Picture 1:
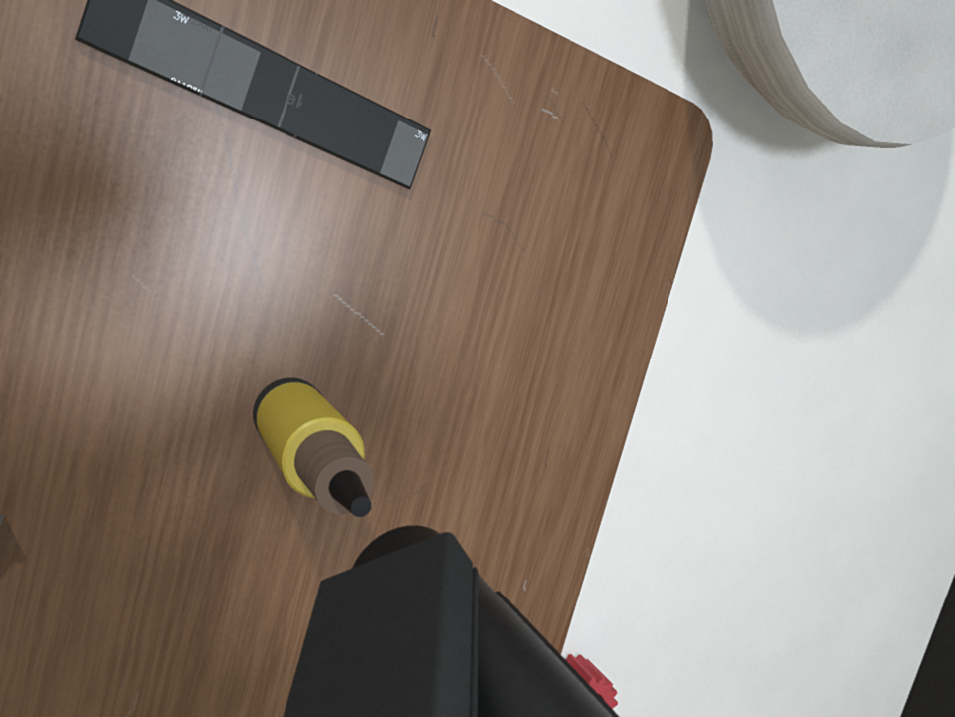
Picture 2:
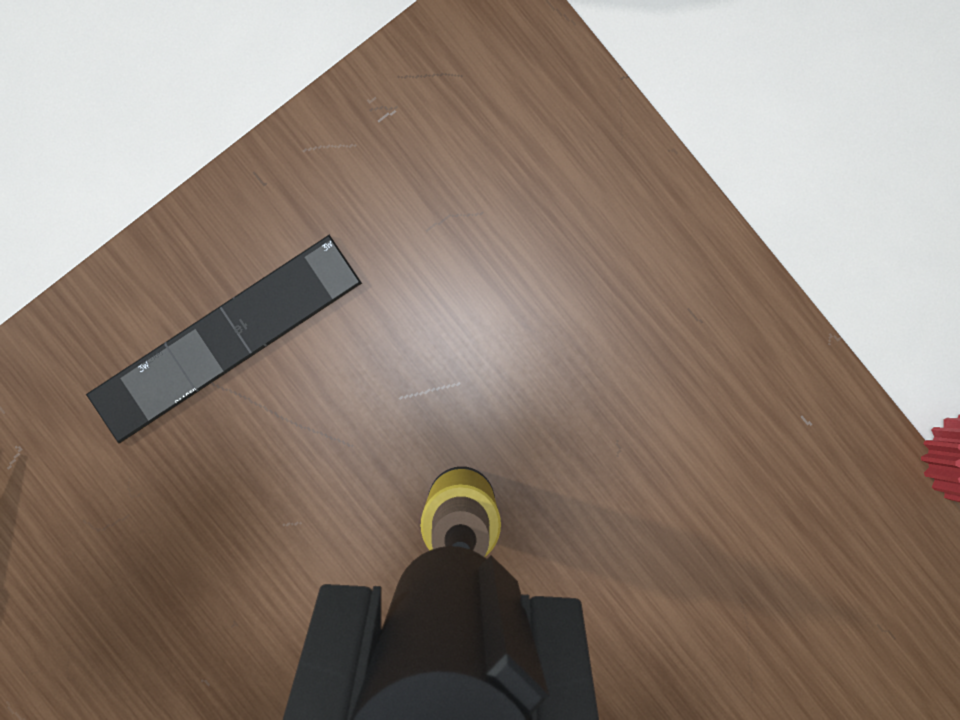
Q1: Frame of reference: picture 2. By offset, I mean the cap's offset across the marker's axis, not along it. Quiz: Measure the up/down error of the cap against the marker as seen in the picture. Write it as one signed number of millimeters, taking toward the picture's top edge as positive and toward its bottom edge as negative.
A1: -1.4 mm
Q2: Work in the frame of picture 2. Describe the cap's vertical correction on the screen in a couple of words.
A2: Move it up
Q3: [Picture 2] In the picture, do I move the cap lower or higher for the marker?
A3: Move it higher in the picture.
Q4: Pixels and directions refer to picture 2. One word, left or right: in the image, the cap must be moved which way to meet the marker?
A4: right
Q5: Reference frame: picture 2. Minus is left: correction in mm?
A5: 1.2 mm
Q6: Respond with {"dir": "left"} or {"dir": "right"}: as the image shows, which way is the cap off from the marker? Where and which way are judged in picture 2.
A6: {"dir": "left"}
